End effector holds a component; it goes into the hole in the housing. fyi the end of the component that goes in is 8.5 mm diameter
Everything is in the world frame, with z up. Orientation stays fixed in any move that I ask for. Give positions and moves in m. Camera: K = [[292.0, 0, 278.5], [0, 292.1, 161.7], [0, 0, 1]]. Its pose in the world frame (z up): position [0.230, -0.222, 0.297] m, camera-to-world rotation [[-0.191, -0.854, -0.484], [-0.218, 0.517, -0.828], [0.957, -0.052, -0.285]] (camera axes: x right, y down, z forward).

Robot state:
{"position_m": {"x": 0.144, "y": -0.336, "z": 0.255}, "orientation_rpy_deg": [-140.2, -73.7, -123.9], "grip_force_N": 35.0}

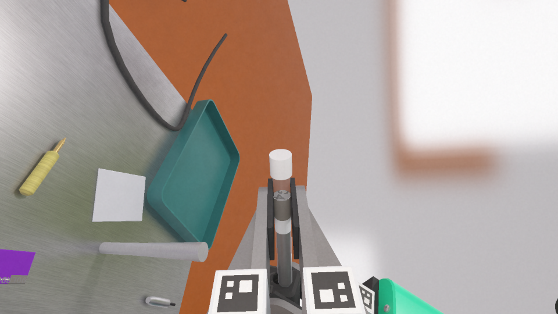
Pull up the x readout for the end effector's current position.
0.144
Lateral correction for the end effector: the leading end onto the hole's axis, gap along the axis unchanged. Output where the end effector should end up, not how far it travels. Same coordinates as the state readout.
{"x": 0.145, "y": -0.338, "z": 0.251}
